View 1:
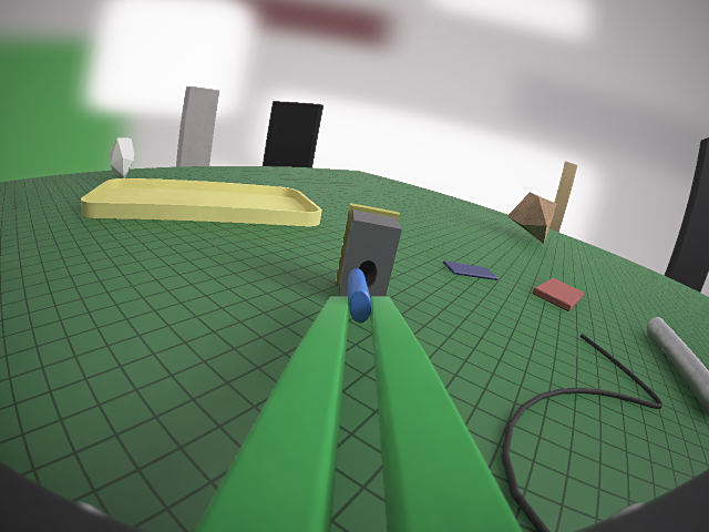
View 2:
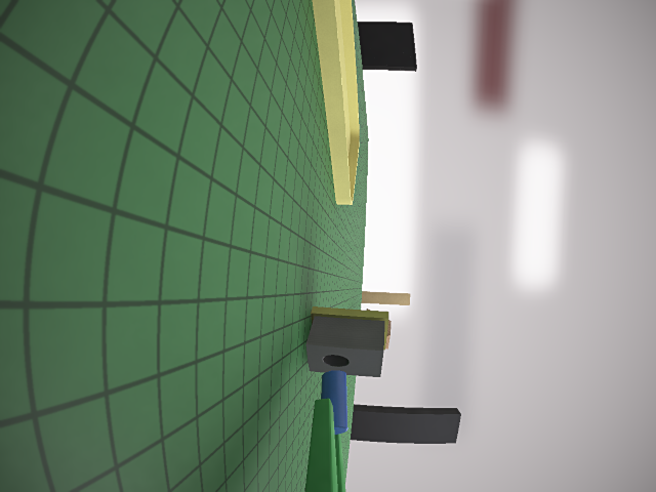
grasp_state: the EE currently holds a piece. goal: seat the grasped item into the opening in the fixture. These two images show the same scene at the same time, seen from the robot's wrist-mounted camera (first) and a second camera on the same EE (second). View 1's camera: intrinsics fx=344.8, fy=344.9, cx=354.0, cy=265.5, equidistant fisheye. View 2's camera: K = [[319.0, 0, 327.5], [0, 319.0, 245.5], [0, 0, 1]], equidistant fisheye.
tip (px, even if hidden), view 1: [356, 281]
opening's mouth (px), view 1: [366, 274]
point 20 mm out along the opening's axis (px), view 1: [369, 296]
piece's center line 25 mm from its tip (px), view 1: [360, 304]
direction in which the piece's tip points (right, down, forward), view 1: [-0.04, -0.22, 0.97]
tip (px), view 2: [334, 374]
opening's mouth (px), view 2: [335, 361]
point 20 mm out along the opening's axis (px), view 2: [328, 396]
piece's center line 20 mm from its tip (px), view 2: [333, 414]
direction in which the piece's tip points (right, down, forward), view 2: [0.02, -0.48, 0.88]
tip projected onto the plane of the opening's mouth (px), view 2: [337, 354]
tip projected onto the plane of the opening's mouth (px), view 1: [355, 270]
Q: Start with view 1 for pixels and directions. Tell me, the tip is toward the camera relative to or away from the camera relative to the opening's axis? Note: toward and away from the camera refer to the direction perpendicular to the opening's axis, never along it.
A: toward
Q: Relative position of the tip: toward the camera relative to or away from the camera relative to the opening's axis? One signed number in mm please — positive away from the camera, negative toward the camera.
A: -2.2
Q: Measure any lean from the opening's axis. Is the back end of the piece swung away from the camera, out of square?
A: No
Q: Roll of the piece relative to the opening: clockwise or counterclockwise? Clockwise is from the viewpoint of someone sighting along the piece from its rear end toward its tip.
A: counterclockwise
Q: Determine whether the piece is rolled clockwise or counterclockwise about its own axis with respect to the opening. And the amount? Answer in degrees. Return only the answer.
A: counterclockwise, 11.2°
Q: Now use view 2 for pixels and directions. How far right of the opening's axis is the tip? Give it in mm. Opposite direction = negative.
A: 0.4
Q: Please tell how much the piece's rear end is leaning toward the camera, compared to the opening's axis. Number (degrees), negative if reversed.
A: 1.0
